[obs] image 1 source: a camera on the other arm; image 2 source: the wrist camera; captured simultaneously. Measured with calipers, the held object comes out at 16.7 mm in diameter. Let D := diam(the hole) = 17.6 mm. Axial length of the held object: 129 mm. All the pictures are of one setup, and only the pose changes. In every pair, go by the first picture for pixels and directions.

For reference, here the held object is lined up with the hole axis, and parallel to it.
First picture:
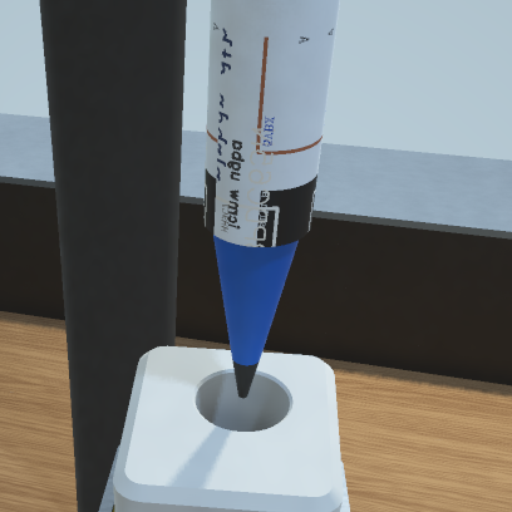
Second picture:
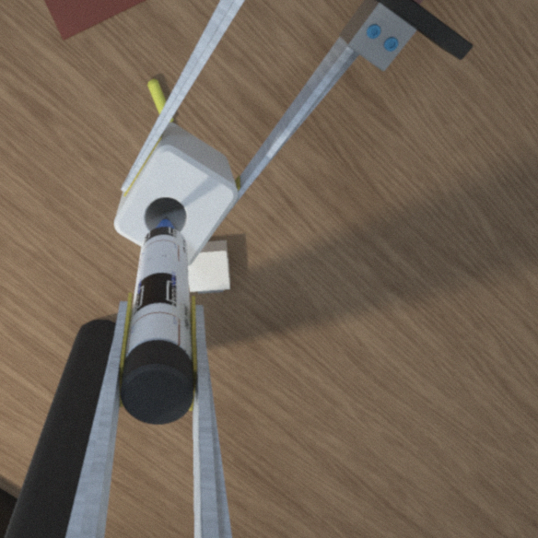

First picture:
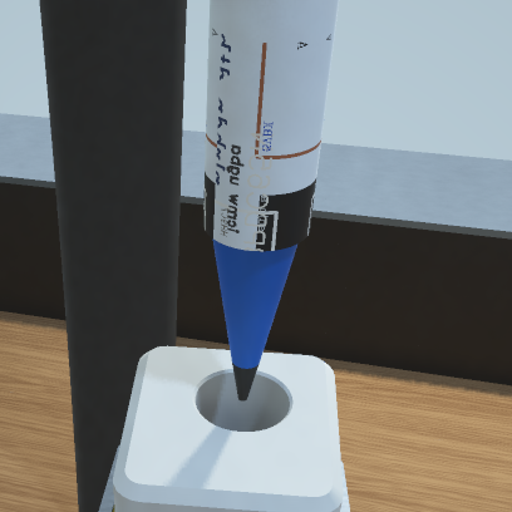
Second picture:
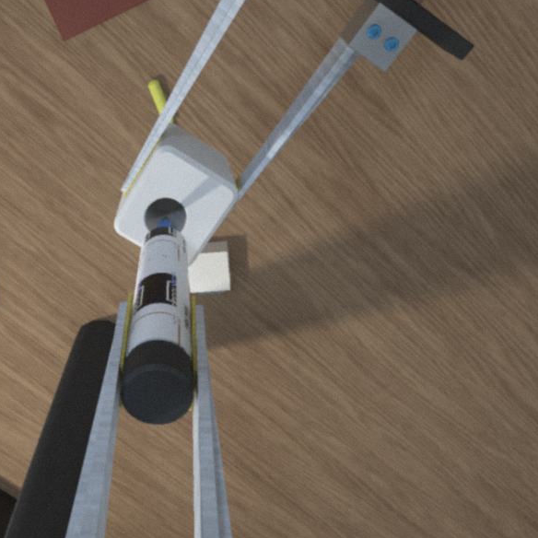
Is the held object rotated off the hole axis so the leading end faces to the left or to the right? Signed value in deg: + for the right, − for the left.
0
